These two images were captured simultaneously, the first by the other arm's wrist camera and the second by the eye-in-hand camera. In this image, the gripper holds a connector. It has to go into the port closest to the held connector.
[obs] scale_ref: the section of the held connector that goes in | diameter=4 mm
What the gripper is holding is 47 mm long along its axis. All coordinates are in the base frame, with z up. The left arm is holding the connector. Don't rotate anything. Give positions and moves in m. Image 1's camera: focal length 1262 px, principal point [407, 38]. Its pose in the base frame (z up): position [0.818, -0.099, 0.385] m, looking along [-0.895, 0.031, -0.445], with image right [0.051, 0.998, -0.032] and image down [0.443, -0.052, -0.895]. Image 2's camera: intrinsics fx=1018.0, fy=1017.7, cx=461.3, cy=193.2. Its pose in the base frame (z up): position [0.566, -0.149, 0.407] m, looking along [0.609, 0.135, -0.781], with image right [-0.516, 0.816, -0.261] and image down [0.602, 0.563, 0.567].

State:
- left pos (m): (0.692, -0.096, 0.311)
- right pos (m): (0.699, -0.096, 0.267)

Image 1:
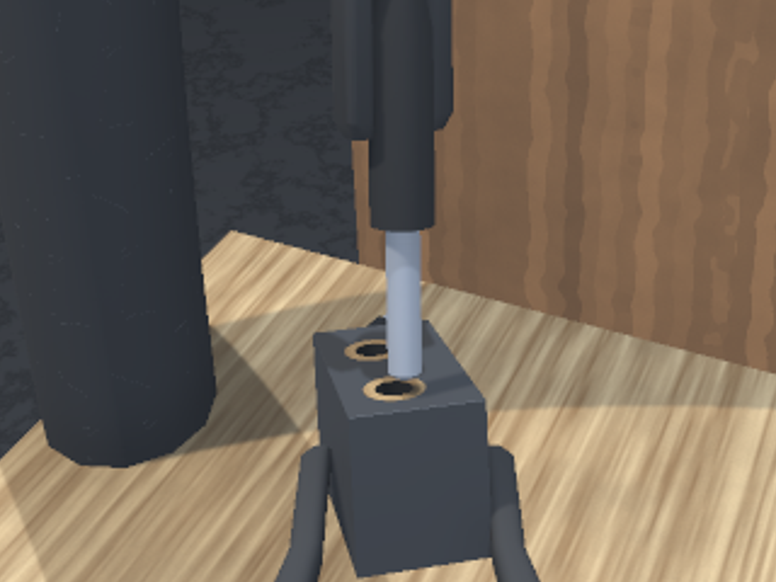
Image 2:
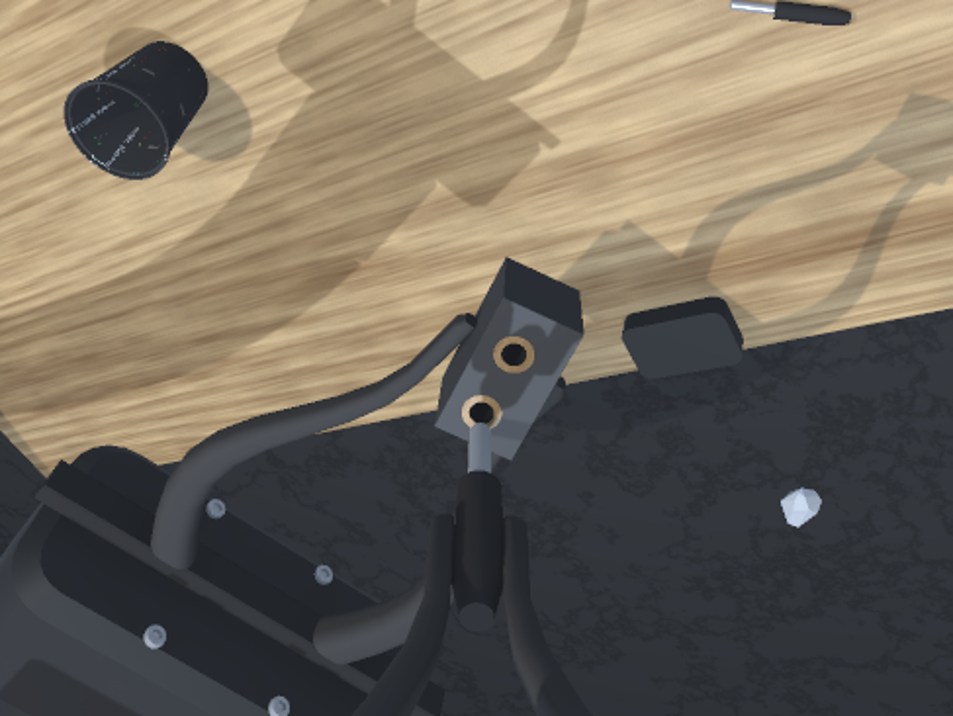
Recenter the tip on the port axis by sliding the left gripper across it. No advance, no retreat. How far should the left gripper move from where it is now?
(-0.002, -0.001, -0.001)
